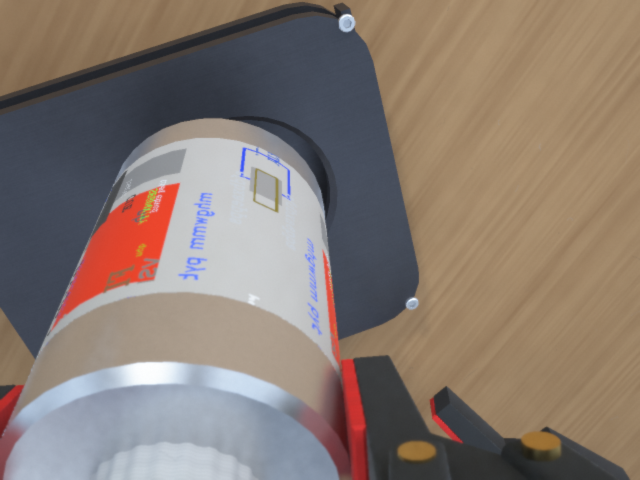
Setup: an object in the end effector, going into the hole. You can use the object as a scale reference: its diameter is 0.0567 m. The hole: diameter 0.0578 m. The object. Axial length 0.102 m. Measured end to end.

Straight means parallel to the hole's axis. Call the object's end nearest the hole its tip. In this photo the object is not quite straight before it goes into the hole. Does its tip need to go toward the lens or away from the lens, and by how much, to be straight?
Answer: Away from the lens, 2°
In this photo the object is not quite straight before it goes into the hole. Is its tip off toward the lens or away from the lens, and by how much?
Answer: Toward the lens, 2°
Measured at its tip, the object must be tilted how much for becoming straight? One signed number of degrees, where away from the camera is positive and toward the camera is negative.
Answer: +2°
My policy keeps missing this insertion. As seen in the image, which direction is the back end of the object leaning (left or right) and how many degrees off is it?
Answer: Left, 10 degrees
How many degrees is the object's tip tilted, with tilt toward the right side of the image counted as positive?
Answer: 10°
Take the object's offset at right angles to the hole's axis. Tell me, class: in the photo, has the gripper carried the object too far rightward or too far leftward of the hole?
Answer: It has carried it too far leftward.
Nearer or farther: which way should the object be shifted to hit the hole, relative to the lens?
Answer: Farther
